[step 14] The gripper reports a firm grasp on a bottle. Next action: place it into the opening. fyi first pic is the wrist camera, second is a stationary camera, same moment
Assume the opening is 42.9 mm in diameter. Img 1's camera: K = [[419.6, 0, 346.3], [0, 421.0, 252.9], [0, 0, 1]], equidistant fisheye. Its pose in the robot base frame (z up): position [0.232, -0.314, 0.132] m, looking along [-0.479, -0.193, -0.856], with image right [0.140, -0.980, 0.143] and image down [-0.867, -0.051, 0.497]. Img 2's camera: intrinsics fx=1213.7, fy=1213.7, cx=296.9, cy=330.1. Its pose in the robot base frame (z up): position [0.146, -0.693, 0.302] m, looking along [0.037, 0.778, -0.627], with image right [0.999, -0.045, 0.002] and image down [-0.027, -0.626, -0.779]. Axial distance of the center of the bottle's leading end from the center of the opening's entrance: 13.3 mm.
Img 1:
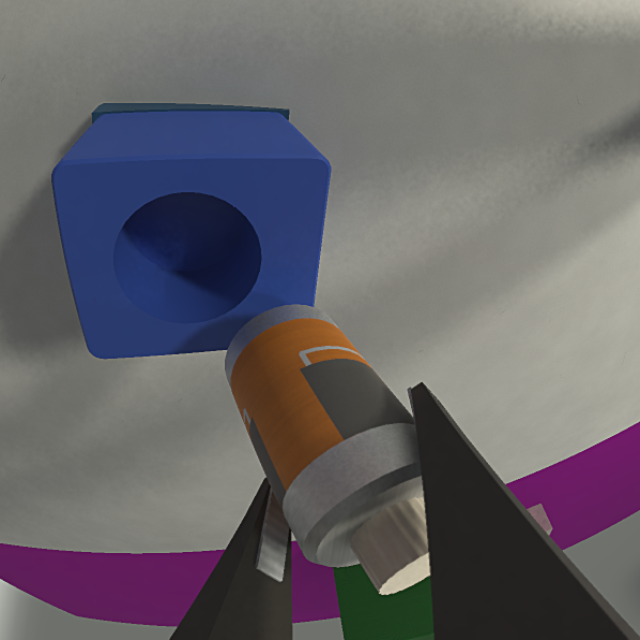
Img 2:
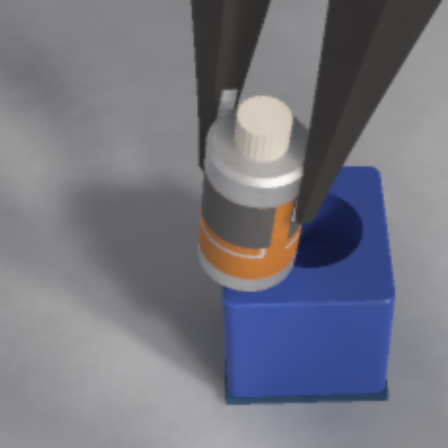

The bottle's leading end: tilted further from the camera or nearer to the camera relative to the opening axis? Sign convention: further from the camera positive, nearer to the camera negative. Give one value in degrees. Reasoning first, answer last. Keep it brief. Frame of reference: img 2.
If it were straight, the bottle would be seen about 43° from end-on
It's seen about 37° from end-on
Its rear end leans 43 - 37 = 6° nearer to the camera, so its leading end points further from the camera
Answer: 6
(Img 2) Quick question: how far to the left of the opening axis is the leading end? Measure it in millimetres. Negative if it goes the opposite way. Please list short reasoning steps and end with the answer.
Leading end at x=246, y=254, opening at x=309, y=228
Gap along the axis ≈ 13.3 mm
Pushed straight in, it lands at x=246, y=278
Its miss has a component of 62.4 px to the left
Scale that way ≈ 2.56 px/mm
Offset = 62.4 / 2.56 = 24.4 mm
Answer: 24.4
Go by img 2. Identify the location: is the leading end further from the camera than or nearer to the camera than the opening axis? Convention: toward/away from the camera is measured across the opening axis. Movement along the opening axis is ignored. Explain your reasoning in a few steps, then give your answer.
Img 2: leading end at x=246, y=254, opening at x=309, y=228
Img 1: leading end at x=282, y=353, opening at x=187, y=263
Let g be the gap along the axis, d the offset away from img 2's camera, and s the offset to the right in img 2
s ≈ -24.3 mm
In img 2 it looks -10.6 mm out along the axis: 0.69 g + 0.72 d + 0.03 s = -10.6
In img 1 it looks 26.0 mm across the axis (right is positive): -1.0 d + 0.03 s = 26.0
Solving: g = 13.6 mm, d = -26.7 mm
Answer: Nearer
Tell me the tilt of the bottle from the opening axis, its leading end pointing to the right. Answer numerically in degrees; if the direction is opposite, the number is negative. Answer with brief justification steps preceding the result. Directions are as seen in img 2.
Leading end at x=246, y=254
50 mm back along its center line: x=258, y=166
If it were straight, that would be at x=242, y=155
The difference has a component of 15.3 px to the right
At about 2.93 px/mm, that's 15.3 / 2.93 = 5.2 mm
Its rear end leans asin(5.2 / 50) = 6° that way, so its leading end points to the left
Answer: -6
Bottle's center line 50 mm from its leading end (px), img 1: x=360, y=482
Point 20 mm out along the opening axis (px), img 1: x=190, y=306
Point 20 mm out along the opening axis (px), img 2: x=310, y=191
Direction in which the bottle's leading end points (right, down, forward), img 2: [-0.12, 0.55, 0.83]
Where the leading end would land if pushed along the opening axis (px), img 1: x=272, y=325
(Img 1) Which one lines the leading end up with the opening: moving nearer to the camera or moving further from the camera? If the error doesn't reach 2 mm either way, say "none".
Nearer
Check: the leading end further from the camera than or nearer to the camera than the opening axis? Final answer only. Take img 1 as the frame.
Further
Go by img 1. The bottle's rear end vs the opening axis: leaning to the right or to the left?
Right
